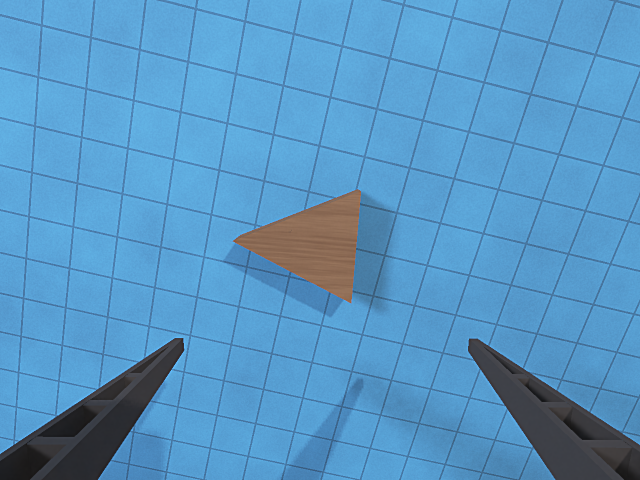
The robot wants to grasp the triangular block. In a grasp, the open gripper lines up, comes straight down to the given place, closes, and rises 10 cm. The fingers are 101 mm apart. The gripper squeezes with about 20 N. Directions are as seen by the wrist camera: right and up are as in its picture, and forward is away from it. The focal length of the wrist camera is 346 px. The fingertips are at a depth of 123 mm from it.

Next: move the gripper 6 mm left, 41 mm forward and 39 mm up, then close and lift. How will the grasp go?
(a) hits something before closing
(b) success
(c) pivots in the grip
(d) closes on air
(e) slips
b

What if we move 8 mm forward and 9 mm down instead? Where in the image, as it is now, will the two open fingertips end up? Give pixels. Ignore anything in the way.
(192, 362) and (459, 363)

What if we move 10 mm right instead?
(211, 344) and (496, 344)
